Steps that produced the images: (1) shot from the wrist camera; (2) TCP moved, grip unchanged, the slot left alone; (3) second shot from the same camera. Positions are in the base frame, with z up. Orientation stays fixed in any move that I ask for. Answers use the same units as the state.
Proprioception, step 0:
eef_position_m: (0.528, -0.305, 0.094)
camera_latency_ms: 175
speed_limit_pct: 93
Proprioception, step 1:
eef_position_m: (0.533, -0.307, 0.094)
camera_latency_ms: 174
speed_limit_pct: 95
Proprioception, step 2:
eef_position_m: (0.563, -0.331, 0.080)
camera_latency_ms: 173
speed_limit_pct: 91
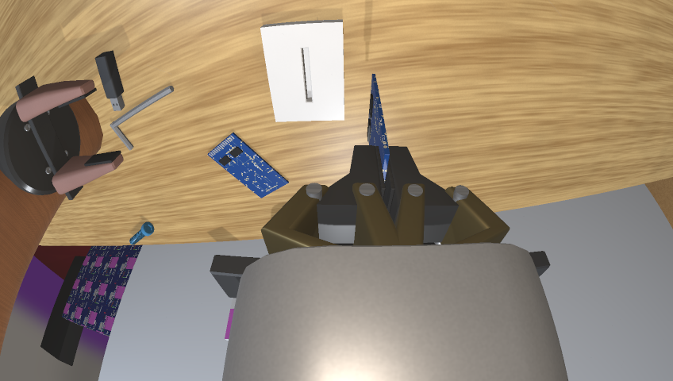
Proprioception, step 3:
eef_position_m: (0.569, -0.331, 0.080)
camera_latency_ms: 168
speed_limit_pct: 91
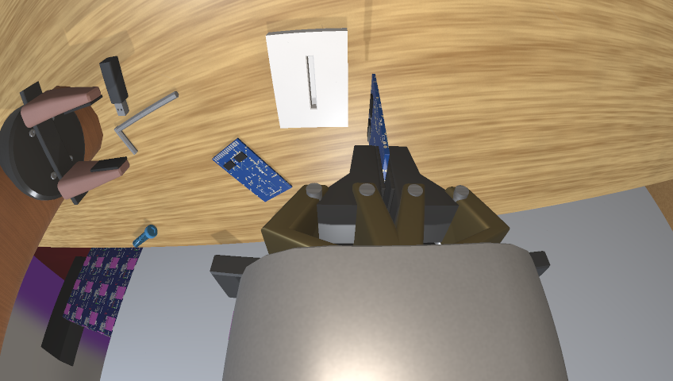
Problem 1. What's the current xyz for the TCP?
(0.569, -0.331, 0.080)

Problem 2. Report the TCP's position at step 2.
(0.563, -0.331, 0.080)

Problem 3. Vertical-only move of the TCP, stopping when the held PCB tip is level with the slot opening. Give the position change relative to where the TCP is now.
(0.000, 0.000, -0.024)
